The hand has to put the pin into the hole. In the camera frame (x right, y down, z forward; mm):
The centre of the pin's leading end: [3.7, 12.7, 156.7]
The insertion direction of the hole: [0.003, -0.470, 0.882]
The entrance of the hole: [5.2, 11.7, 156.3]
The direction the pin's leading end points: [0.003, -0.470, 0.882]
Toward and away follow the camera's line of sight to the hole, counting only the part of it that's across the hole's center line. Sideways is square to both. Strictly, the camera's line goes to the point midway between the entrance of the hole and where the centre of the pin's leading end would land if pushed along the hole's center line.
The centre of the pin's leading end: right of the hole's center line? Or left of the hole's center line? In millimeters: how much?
Left, 1.5 mm

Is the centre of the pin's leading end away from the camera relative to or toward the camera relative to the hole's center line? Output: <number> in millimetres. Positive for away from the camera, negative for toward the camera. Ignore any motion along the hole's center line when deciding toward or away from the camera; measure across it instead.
1.0

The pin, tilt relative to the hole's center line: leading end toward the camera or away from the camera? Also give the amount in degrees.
0.0°
